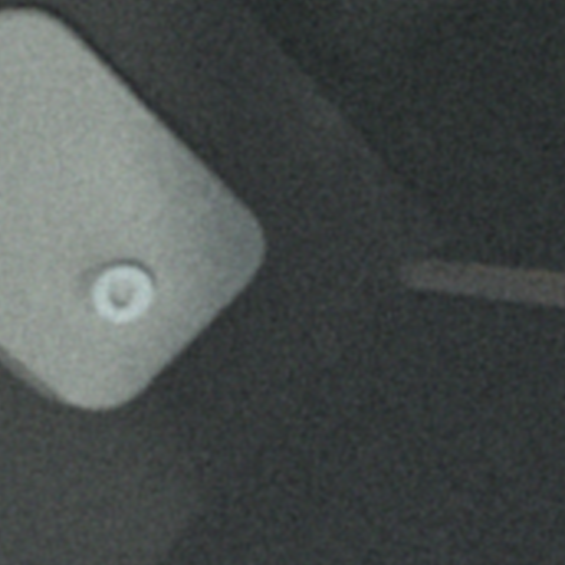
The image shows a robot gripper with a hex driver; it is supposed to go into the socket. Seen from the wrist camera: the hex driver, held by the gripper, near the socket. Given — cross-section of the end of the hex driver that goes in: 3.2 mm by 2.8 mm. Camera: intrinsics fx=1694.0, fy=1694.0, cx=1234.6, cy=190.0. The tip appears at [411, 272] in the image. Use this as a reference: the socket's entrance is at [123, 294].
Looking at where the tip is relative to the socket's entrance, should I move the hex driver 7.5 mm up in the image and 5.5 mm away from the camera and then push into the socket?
No. That move goes the wrong way. Twist the hex driver 5 degrees counterclockwise, as seen from its back end. Shift the hex driver 7.5 mm down in the image and 5.5 mm away from the camera. Then push it straight in.

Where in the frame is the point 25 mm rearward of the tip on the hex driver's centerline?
[561, 289]

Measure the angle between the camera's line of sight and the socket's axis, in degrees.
28 degrees

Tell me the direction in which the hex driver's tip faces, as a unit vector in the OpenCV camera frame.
[-0.87, -0.05, 0.50]

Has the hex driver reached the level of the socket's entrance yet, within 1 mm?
No

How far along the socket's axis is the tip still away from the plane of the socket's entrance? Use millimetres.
66.0 mm

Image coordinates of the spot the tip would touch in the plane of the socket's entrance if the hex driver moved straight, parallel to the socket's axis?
[92, 231]

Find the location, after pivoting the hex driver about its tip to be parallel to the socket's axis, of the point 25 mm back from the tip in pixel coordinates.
[563, 292]
